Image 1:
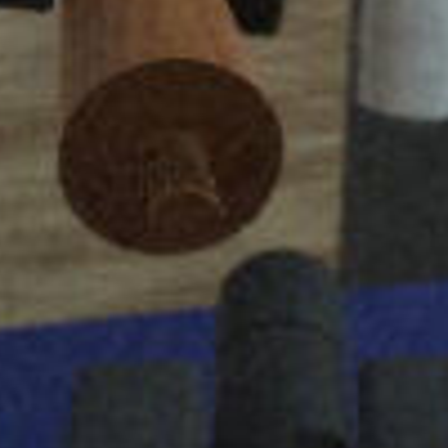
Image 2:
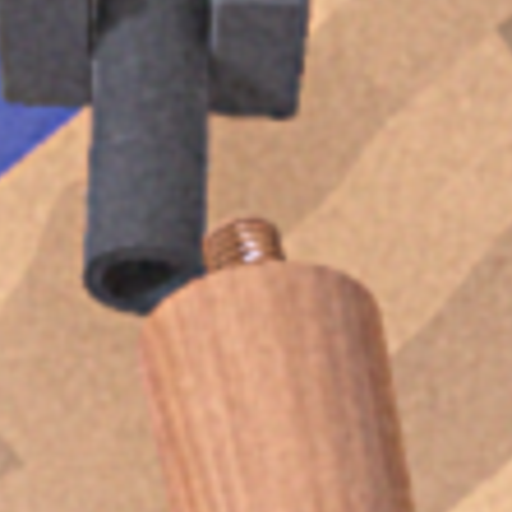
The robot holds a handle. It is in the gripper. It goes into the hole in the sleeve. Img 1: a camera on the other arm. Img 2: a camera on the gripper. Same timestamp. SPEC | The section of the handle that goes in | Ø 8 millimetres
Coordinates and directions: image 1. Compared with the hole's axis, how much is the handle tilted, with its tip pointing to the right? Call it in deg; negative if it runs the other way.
8.7
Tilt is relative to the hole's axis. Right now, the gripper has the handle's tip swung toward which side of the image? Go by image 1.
Right
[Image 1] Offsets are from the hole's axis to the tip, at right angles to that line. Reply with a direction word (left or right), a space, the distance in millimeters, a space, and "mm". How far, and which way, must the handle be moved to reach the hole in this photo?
right 10 mm
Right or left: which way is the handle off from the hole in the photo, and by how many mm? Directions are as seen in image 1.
Left, 10 mm
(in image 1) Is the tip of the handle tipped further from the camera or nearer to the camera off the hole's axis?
further
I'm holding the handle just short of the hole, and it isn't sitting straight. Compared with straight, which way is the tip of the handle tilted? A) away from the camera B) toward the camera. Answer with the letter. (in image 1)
A
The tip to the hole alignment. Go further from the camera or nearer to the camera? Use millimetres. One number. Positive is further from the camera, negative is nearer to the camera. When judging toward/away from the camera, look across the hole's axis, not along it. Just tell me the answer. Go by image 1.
9
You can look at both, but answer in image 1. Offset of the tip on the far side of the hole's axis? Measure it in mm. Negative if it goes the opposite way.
-9
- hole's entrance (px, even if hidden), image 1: [281, 305]
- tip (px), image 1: [184, 222]
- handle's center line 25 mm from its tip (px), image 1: [160, 104]
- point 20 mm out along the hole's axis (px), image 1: [280, 214]
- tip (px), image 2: [241, 239]
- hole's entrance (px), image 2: [144, 281]
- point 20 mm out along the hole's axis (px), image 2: [139, 452]
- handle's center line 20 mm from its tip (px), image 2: [273, 405]
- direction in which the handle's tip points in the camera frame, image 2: [-0.21, -0.83, 0.52]
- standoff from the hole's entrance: 1 mm
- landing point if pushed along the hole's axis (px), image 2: [241, 233]
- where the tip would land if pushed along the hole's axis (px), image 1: [184, 226]
